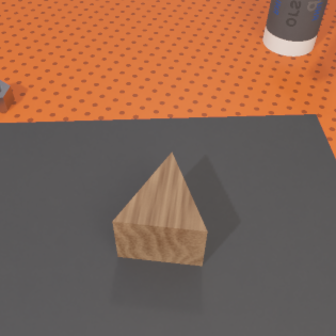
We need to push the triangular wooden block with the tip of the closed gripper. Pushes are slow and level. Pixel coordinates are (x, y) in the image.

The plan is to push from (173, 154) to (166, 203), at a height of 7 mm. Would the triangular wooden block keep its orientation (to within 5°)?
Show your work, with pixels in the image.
In the image, it goes mostly down.
The center of mass is at (164, 218). Projected to the push's height, it's at (163, 228).
The push's line passes through the center of mass.
Pushing down, through the center of mass, slides it with almost no turn.
Answer: Yes.
